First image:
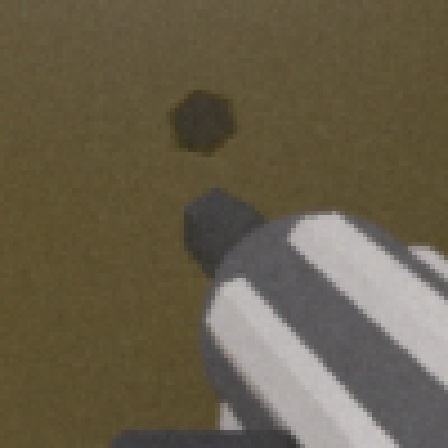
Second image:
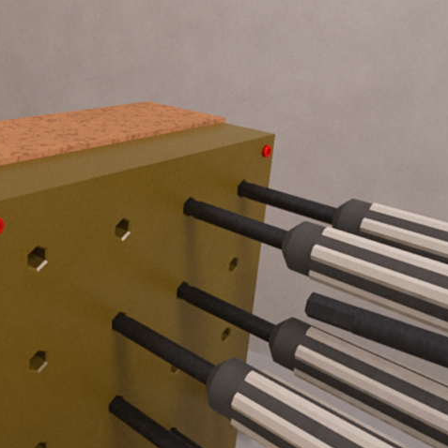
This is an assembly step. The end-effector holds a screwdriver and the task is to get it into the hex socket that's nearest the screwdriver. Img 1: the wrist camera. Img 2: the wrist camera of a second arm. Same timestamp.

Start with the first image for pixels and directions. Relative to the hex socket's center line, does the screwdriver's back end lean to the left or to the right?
right

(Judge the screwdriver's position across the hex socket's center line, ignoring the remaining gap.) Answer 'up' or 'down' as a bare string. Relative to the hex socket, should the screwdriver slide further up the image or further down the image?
down

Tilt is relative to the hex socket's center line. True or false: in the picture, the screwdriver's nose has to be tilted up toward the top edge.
True

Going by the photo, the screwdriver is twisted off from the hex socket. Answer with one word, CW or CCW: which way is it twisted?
CW

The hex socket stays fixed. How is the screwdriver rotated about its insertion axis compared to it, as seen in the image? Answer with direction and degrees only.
clockwise 13 degrees
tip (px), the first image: (215, 224)
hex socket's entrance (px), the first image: (203, 126)
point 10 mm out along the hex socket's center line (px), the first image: (205, 143)
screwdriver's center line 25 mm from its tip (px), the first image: (266, 277)
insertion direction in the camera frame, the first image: [-0.10, 0.03, 0.99]
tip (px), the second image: (309, 303)
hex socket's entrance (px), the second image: (123, 229)
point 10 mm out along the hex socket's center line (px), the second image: (149, 240)
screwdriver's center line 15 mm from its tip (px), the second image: (381, 329)
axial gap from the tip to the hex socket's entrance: 56.5 mm
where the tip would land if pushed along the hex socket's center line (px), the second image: (123, 225)
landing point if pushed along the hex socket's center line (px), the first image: (203, 114)

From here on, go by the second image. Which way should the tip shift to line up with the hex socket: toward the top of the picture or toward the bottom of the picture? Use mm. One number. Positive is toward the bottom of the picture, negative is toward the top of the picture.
1.0
